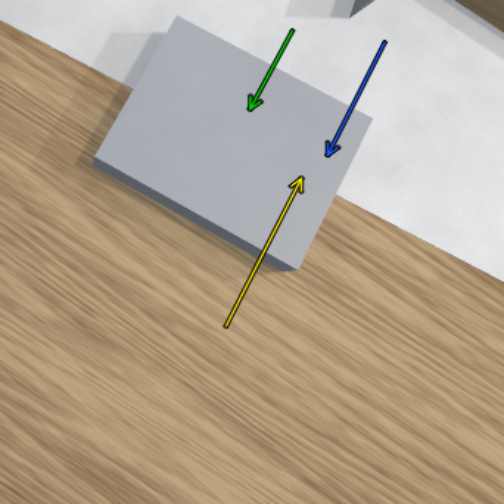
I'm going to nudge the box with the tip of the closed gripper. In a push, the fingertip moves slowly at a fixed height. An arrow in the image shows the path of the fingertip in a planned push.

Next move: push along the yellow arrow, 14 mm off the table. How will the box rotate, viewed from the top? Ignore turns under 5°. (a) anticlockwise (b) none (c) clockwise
a

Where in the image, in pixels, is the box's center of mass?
(228, 142)

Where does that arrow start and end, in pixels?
From (225, 326) to (301, 178)
